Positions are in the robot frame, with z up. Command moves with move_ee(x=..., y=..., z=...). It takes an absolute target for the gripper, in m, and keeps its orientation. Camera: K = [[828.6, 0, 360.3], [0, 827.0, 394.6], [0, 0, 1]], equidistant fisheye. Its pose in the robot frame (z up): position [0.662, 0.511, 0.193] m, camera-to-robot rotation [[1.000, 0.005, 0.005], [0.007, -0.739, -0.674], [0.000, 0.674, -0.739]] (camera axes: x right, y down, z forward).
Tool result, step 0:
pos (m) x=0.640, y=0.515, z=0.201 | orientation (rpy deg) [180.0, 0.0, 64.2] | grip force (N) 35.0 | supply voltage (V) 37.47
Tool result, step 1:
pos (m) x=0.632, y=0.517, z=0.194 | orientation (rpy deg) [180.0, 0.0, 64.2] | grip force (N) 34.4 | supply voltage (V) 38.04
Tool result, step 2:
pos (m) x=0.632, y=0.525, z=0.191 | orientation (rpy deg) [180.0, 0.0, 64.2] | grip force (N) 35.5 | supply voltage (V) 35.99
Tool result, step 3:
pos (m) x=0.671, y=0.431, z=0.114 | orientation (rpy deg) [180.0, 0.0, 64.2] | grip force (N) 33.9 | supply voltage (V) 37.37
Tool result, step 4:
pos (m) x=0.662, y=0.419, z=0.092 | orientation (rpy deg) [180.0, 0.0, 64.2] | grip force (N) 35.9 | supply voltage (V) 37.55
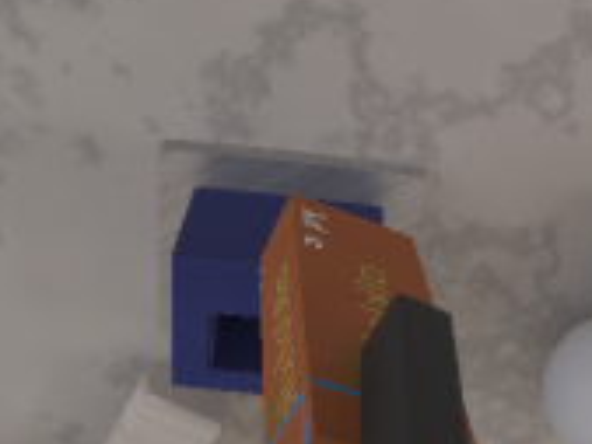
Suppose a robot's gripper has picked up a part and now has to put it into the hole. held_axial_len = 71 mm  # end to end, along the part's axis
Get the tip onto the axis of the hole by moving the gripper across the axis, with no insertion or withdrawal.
move_ee(x=0.645, y=0.388, z=0.092)
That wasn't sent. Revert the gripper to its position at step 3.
move_ee(x=0.671, y=0.431, z=0.114)
